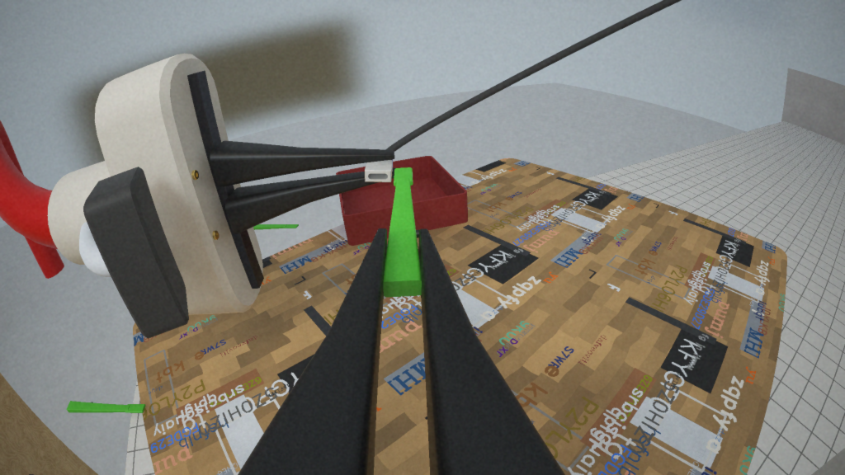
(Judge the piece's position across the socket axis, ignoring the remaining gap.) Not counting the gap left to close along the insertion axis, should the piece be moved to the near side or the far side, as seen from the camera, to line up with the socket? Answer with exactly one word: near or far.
far
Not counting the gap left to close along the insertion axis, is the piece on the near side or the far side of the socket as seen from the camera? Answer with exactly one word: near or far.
near
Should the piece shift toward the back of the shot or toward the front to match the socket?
Toward the back
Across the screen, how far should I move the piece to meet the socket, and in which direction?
11.5 mm to the left
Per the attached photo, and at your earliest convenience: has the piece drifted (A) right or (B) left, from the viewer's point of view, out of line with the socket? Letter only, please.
A
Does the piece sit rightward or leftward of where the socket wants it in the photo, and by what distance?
Rightward, 11.5 mm
